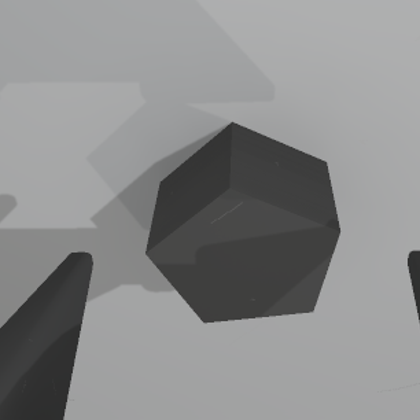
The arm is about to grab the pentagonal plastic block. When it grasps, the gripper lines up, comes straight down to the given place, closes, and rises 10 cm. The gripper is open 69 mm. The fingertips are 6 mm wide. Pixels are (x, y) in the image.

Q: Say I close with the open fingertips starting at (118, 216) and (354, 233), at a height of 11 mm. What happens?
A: It's held firmly, and lifts cleanly.
